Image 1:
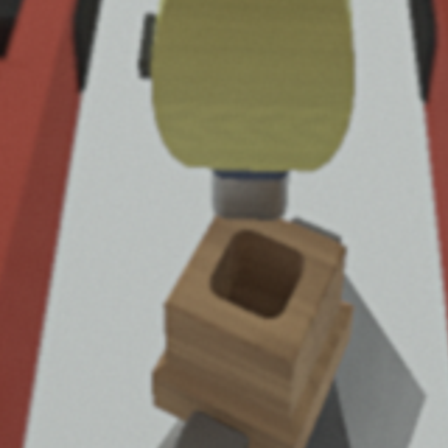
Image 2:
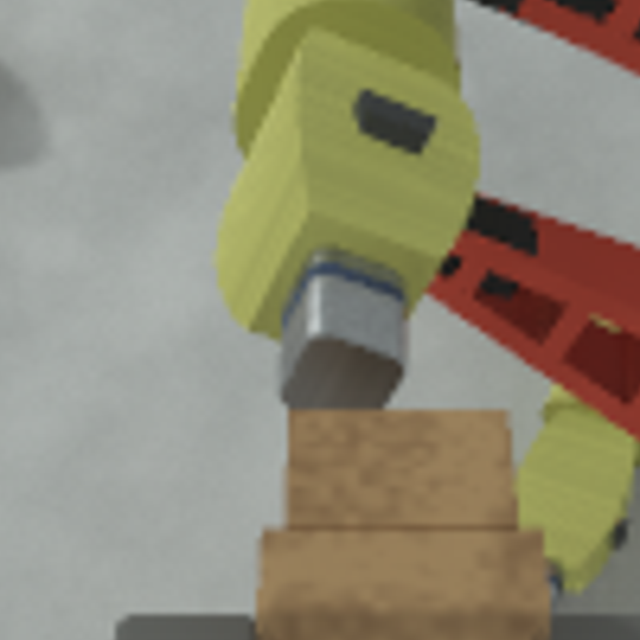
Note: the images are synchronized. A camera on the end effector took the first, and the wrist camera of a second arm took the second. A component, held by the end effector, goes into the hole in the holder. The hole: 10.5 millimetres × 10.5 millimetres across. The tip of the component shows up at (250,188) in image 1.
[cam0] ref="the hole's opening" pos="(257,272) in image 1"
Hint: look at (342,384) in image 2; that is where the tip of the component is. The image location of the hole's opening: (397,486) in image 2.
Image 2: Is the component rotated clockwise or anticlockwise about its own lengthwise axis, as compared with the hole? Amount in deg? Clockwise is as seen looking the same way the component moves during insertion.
Anticlockwise, 24.4°

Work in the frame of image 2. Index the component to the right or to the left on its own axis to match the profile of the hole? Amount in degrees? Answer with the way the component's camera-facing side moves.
Left, 24.4°

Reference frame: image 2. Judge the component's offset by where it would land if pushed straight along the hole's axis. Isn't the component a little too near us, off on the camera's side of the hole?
Yes

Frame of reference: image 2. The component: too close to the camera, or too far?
Too close

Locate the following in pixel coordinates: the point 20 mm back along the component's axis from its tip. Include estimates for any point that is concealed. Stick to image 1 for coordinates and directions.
(253,82)

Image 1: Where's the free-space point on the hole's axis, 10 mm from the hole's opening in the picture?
(259,225)

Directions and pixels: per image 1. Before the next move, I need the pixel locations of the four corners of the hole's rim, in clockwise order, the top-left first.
(238,223), (311,255), (277,326), (202,290)

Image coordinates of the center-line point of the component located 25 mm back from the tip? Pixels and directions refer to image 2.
(344,219)

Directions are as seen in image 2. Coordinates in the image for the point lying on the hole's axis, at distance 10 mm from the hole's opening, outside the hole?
(395,409)

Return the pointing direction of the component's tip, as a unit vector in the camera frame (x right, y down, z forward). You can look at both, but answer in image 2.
[0.00, 0.68, -0.73]

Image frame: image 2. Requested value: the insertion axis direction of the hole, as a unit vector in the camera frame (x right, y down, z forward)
[0.00, 0.68, -0.73]

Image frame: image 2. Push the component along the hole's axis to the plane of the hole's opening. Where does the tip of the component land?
(341,455)

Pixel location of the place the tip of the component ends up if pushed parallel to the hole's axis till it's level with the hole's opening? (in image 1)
(248,232)
